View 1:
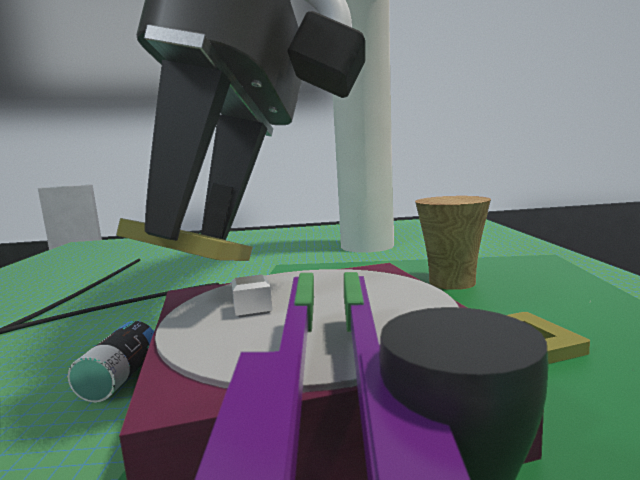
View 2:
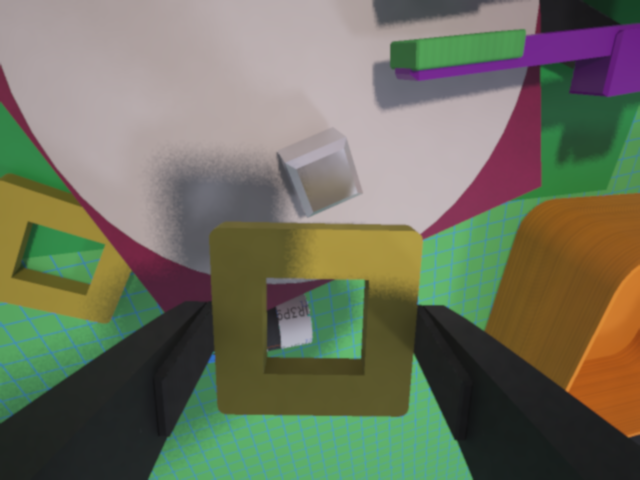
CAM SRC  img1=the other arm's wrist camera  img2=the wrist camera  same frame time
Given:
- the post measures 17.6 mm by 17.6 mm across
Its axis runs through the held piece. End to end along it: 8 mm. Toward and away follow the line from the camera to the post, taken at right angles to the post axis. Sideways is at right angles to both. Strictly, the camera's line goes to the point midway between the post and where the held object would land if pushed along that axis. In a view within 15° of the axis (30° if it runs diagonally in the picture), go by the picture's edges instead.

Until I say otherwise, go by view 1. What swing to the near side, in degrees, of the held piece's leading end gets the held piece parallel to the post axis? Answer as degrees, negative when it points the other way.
-9
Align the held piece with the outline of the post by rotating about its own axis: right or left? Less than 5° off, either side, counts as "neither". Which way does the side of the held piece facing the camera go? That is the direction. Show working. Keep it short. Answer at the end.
Across its leading end, its midline runs from [143, 238] to [235, 260]
Matched to the post, that would run from [136, 237] to [238, 260]
So it's rolled about 22° left
Answer: right
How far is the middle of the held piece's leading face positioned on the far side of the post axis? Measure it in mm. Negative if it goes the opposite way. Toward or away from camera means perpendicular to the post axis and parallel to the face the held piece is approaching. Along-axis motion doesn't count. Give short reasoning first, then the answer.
View 1: leading end at [188, 249], post at [249, 279]
View 2: leading end at [314, 314], post at [328, 181]
Let g be the gap along the axis, d the offset away from view 1's camera, and s the offset to the right in view 1
s ≈ -27.9 mm
In view 1 it looks 18.6 mm out along the axis: 0.96 g + 0.27 d + 0.02 s = 18.6
In view 2 it looks -25.9 mm across the axis (right is positive): -0.95 d + 0.31 s = -25.9
Solving: g = 14.8 mm, d = 18.2 mm
Answer: 18.2
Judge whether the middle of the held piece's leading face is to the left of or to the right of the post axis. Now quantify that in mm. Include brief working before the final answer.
Leading end at [188, 249], post at [249, 279]
Gap along the axis ≈ 14.8 mm
Pushed straight on, it lands at [192, 277]
Its miss has a component of 57.1 px left
Scale that way ≈ 2.04 px/mm
Offset = 57.1 / 2.04 = 28.0 mm
Answer: 28.0 mm left
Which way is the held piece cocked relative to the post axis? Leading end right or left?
left
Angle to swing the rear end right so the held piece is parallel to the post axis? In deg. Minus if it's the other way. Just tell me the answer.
-19
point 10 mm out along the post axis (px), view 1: [247, 259]
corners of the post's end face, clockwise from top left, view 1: [235, 277], [262, 274], [265, 281], [236, 285]
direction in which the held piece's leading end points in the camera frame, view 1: [-0.23, 0.97, -0.03]
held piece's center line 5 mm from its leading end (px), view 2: [314, 322]
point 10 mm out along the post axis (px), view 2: [339, 194]
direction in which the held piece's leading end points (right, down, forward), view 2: [-0.01, -0.23, 0.97]
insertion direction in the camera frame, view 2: [-0.26, -0.46, 0.85]
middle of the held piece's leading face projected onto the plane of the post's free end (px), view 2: [302, 284]
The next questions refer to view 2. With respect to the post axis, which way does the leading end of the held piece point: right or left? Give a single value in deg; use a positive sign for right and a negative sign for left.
6
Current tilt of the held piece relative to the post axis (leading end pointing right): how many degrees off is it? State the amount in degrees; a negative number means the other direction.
6
